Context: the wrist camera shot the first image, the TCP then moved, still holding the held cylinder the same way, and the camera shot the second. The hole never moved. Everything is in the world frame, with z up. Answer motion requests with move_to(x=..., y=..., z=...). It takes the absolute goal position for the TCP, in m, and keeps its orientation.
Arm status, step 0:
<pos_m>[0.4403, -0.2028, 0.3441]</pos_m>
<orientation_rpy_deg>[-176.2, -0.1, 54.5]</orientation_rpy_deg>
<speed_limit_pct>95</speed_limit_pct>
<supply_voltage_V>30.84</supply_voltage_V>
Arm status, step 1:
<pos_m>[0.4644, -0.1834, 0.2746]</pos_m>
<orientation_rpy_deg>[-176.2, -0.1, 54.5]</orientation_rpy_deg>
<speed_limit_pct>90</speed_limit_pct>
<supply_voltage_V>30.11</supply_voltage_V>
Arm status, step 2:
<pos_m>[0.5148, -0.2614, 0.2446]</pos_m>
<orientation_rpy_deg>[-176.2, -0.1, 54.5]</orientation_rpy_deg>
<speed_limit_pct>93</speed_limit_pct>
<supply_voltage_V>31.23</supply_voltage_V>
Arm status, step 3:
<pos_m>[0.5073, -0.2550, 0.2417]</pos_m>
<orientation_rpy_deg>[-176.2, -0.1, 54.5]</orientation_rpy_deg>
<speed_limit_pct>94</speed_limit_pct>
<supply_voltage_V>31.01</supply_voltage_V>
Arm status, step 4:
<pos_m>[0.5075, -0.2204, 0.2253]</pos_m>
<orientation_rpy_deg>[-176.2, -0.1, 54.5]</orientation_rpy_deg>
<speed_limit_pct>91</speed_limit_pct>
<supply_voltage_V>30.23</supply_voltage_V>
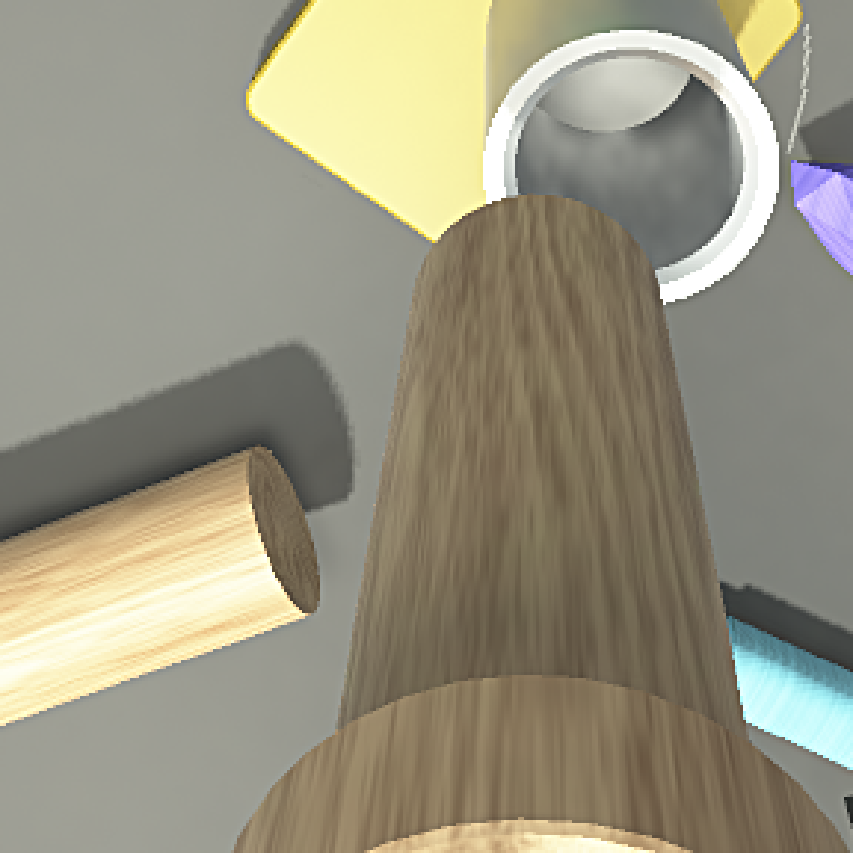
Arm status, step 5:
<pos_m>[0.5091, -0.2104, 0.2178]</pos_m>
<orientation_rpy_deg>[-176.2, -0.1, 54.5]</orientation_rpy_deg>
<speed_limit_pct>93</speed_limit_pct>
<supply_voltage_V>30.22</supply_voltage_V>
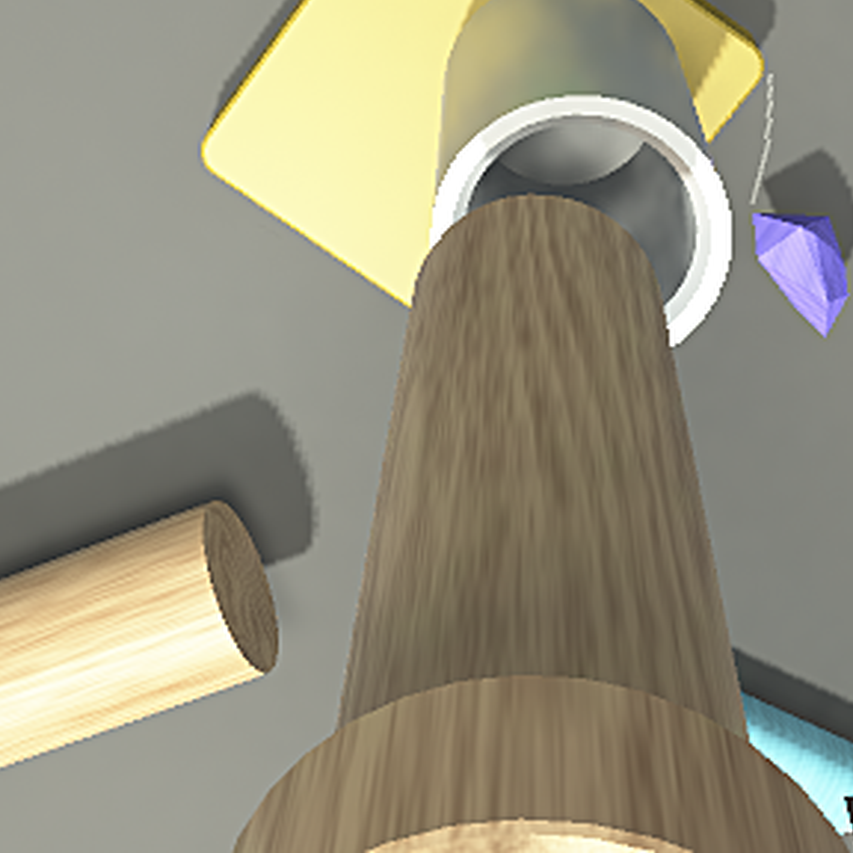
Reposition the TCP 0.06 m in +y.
move_to(x=0.5091, y=-0.1504, z=0.2178)
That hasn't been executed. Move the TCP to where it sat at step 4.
move_to(x=0.5075, y=-0.2204, z=0.2253)
